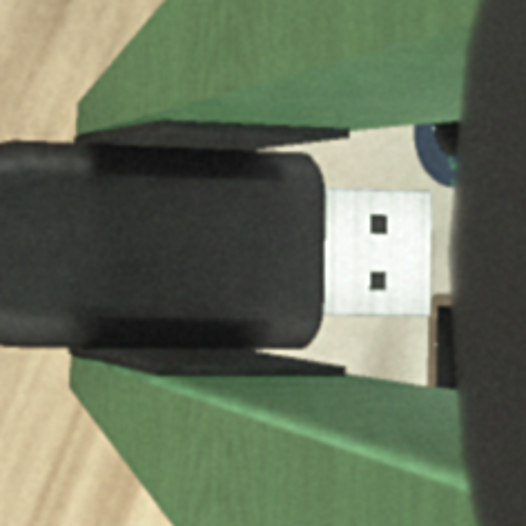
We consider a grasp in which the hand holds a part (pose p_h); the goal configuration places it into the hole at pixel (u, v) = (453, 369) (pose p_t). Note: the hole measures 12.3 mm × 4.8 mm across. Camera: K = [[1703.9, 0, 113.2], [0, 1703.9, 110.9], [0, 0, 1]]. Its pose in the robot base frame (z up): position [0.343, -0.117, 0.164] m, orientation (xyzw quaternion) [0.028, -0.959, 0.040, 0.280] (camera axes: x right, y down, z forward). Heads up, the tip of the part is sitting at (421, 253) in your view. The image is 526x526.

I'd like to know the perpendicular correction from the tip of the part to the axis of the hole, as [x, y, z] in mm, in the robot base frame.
[0.0, 11.0, 1.0]

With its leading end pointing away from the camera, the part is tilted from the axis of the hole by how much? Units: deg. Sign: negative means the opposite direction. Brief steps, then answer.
Leading end at (421, 253)
30 mm back along its center line: (126, 246)
If it were straight, that would be at (165, 242)
The difference has a component of 49.5 px further from the camera
At about 6.22 px/mm, that's 49.5 / 6.22 = 8.0 mm
Its back end leans asin(8.0 / 30) = 15° that way, so its leading end points nearer to the camera
Final answer: -15

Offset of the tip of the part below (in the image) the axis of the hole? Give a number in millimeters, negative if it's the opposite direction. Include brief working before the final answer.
Leading end at (421, 253), hole at (453, 369)
Gap along the axis ≈ 3.4 mm
Pushed straight in, it lands at (447, 254)
Its miss has a component of 114.6 px toward the top of the picture
Scale that way ≈ 10.36 px/mm
Offset = 114.6 / 10.36 = 11.1 mm
Final answer: -11.1

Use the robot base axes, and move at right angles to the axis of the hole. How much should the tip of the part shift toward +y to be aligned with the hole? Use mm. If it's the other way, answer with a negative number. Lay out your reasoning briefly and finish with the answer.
Move toward the bottom of the picture ≈ 11.1 mm, along [0.00, 1.00, 0.03]
Move further from the camera ≈ -0.7 mm, along [0.00, 0.03, -1.00]
y: 11.1 × 1.0 + -0.7 × 0.03 = 11.1 mm
Final answer: +11.1

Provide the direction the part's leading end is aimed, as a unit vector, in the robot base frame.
[-0.96, -0.01, 0.26]

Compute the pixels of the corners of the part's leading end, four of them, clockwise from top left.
(411, 192), (433, 190), (432, 317), (410, 315)

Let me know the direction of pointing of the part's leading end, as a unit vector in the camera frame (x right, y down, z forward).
[0.95, 0.05, 0.29]

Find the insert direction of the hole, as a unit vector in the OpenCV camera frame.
[0.84, 0.08, 0.53]

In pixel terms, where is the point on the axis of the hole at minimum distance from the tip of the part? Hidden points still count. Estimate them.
(427, 369)
